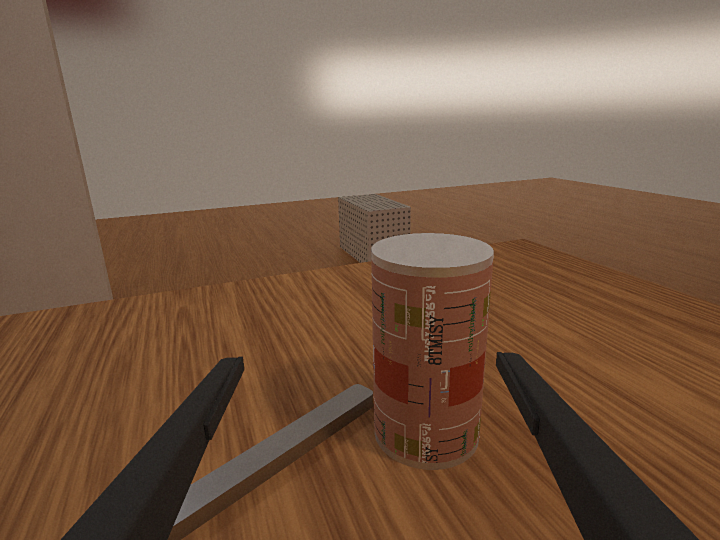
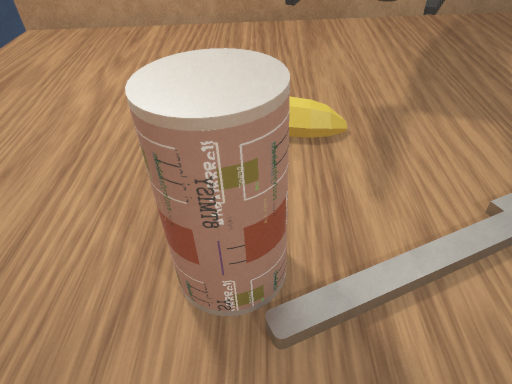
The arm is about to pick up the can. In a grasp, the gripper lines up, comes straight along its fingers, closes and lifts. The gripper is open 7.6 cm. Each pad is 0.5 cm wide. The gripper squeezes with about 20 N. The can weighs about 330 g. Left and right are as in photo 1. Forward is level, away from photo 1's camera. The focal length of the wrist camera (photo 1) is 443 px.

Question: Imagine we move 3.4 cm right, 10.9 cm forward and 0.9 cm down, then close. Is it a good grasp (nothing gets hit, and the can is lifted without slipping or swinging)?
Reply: Yes

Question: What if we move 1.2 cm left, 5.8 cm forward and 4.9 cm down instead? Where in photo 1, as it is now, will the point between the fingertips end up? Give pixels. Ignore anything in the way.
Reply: [343, 388]

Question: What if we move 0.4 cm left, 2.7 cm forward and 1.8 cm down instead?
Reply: [358, 364]

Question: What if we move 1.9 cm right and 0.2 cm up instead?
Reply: [431, 353]

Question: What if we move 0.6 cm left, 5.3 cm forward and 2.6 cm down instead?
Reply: [353, 350]
